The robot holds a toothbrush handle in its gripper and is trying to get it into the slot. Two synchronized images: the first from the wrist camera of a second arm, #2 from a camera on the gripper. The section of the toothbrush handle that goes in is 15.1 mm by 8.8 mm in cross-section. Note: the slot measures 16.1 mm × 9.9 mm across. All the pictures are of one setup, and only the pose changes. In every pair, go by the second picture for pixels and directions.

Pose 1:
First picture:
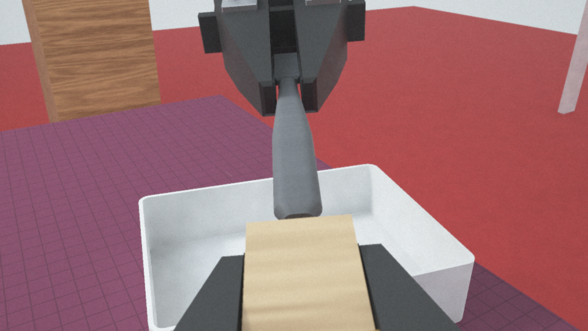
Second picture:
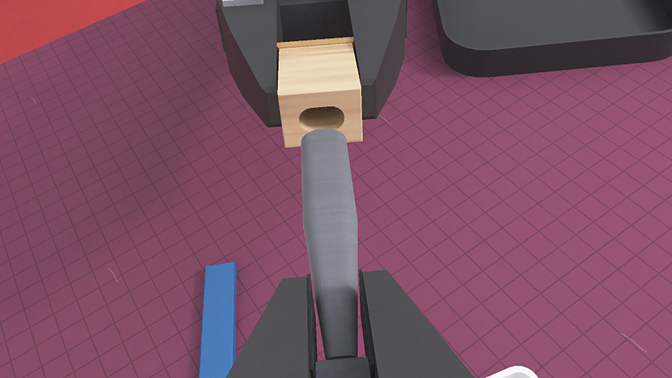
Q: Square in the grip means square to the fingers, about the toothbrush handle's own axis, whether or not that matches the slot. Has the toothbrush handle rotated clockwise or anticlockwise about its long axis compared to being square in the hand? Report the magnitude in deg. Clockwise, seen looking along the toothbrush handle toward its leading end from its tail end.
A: 0°

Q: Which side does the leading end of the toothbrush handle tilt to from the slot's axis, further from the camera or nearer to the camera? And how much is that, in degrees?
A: 0°

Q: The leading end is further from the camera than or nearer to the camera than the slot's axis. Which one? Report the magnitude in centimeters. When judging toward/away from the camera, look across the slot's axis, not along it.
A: 0.00 cm

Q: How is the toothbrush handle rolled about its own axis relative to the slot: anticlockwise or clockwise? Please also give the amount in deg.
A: 0°
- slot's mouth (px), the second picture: (321, 119)
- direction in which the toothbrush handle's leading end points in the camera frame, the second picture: [-0.06, -0.63, 0.78]

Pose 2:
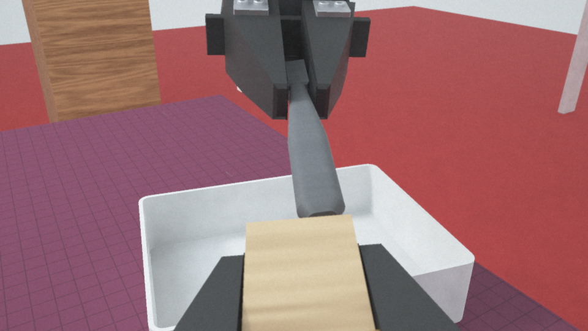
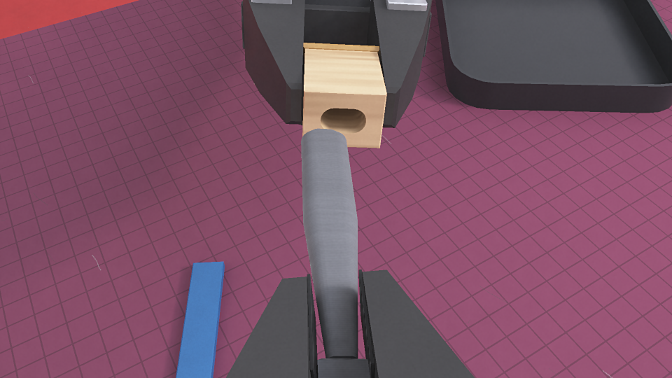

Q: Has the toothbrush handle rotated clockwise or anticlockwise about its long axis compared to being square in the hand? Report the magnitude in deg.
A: clockwise, 9°

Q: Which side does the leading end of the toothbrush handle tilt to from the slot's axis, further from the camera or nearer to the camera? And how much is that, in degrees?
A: nearer, 2°

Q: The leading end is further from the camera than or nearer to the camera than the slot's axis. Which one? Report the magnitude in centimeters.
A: nearer, 0.07 cm

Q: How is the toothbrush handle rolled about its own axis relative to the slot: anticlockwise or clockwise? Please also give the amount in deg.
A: clockwise, 2°
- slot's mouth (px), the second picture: (343, 120)
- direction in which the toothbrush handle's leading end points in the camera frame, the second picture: [-0.06, -0.63, 0.78]
